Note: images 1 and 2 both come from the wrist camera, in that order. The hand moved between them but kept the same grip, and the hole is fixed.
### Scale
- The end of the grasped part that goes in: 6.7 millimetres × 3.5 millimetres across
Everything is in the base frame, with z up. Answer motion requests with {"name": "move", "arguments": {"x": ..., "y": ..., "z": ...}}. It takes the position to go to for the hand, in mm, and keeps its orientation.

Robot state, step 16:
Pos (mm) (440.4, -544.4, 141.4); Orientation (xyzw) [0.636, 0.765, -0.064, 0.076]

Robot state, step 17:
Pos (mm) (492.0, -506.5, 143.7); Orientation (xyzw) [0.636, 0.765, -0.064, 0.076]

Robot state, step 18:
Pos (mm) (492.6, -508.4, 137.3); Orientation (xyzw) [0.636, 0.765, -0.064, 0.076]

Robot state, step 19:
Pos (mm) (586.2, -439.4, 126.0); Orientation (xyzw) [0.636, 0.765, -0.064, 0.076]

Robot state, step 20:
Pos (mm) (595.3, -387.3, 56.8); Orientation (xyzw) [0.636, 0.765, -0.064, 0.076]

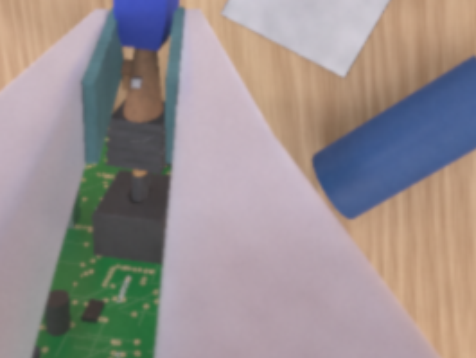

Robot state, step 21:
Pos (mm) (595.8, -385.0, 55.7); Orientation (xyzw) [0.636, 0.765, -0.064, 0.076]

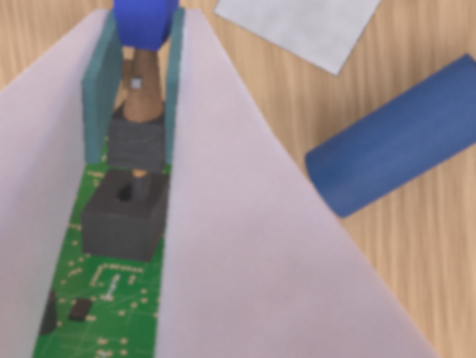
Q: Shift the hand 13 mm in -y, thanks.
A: {"name": "move", "arguments": {"x": 595.8, "y": -398.0, "z": 55.7}}
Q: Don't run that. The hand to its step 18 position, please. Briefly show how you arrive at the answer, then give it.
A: Now at (595.8, -385.0, 55.7)
Move by (-103.2, -123.4, 81.6)
x: 595.8 - 103.2 = 492.6
y: -385.0 - 123.4 = -508.4
z: 55.7 + 81.6 = 137.3
Answer: {"name": "move", "arguments": {"x": 492.6, "y": -508.4, "z": 137.3}}
